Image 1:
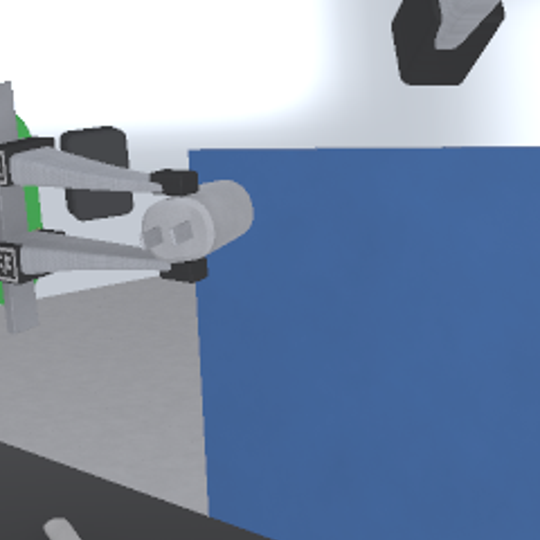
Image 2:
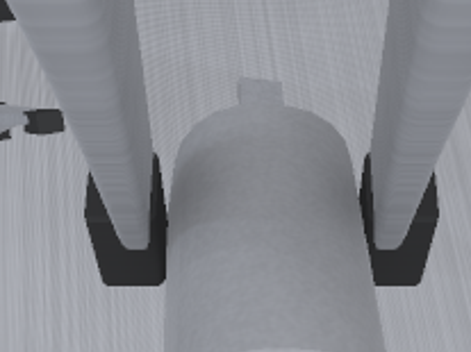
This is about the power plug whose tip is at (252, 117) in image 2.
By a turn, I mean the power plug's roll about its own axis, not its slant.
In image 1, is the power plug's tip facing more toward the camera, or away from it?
toward
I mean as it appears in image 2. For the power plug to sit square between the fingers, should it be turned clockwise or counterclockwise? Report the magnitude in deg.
9 degrees counterclockwise
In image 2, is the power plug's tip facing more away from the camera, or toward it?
away
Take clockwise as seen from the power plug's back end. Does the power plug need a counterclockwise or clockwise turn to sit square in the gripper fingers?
counterclockwise
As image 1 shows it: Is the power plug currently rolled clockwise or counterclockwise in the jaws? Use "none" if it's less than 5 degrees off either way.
counterclockwise
